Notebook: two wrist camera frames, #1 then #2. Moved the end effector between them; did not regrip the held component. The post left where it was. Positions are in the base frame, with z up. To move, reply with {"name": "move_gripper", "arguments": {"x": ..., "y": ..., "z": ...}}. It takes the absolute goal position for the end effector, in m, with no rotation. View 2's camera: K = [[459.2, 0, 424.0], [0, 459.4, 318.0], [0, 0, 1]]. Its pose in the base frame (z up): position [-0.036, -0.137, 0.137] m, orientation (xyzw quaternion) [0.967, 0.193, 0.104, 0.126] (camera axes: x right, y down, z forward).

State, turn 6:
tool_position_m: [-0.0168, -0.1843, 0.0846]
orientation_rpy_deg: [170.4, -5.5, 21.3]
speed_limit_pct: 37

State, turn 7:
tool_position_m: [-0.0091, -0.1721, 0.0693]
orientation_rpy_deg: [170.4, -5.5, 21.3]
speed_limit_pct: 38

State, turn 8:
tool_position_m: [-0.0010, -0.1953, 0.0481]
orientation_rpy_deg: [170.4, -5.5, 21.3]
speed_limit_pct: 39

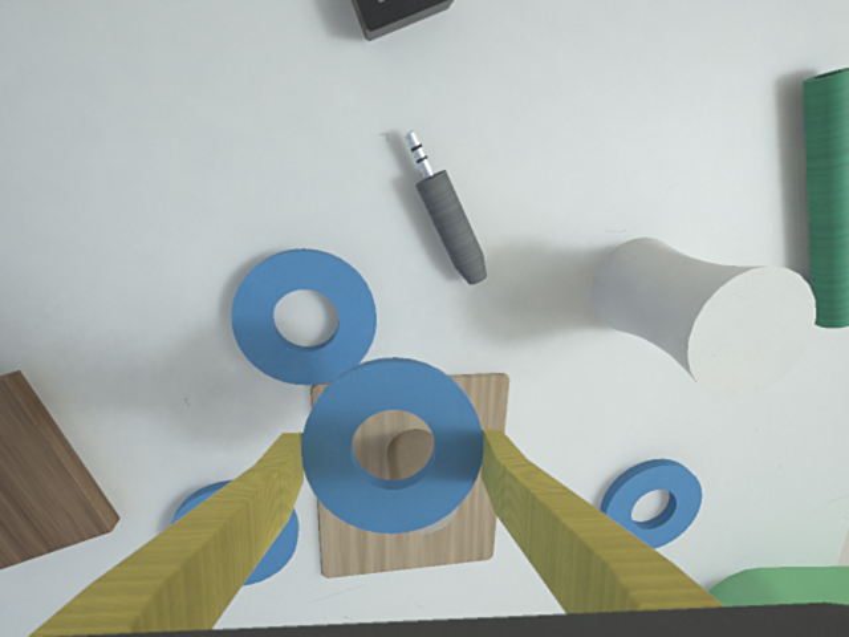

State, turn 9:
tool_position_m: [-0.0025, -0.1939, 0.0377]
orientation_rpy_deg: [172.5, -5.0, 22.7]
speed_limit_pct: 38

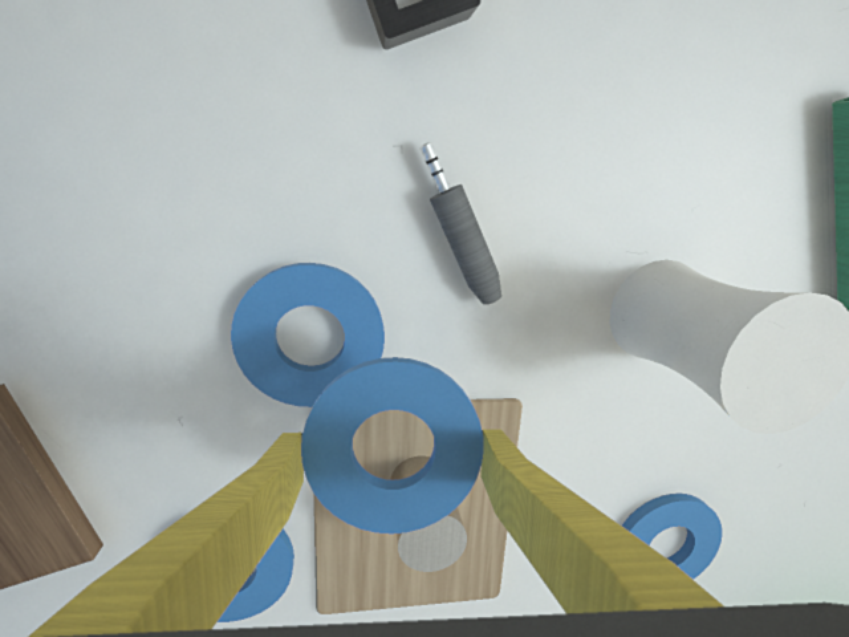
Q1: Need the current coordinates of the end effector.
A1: [-0.0025, -0.1939, 0.0377]

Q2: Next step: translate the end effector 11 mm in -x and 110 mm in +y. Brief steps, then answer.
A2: Now at [-0.0025, -0.1939, 0.0377]
Move by [-0.0110, 0.1100, 0.0000]
x: -0.0025 - 0.0110 = -0.0135
y: -0.1939 + 0.1100 = -0.0839
z: 0.0377 + 0.0000 = 0.0377
Final answer: {"name": "move_gripper", "arguments": {"x": -0.0135, "y": -0.0839, "z": 0.0377}}

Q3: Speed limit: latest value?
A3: 38%

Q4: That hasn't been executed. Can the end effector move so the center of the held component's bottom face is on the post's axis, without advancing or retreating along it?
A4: {"name": "move_gripper", "arguments": {"x": 0.0222, "y": -0.2228, "z": 0.0377}}
